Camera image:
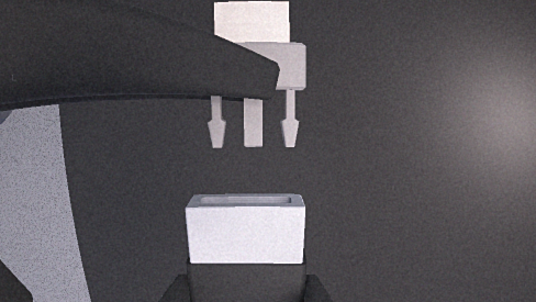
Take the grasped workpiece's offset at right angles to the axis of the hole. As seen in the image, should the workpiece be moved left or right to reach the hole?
Left

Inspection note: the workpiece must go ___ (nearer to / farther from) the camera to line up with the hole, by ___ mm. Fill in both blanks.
Nearer to, 4 mm

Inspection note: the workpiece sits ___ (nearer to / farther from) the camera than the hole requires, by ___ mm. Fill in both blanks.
Farther from, 4 mm
